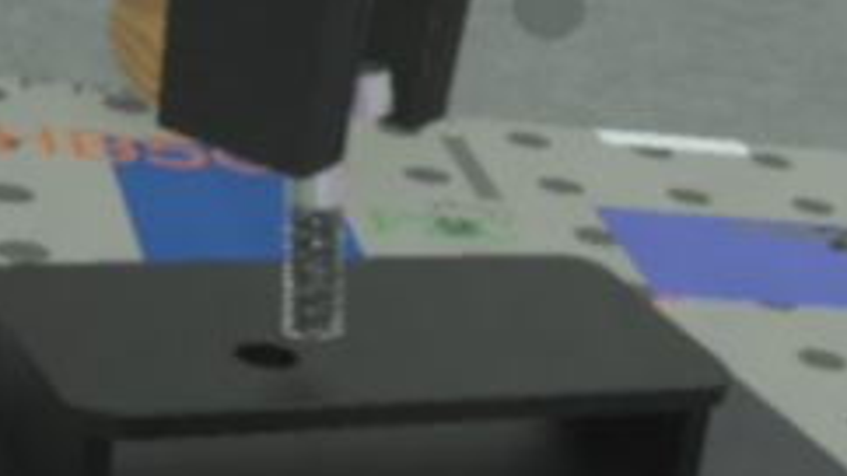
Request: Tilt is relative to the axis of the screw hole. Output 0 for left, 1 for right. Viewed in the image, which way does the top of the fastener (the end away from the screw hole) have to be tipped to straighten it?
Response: 1
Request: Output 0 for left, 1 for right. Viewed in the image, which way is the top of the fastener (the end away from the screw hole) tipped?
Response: 0
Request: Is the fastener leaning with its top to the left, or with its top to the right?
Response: Top to the left
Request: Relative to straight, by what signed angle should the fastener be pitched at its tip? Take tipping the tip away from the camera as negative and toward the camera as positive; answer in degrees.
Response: -9°
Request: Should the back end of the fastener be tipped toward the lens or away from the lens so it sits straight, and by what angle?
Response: Toward the lens, 9°
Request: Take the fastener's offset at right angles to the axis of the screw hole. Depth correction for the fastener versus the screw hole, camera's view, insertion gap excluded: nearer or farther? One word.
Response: farther
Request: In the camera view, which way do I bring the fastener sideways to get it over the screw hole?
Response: To the left
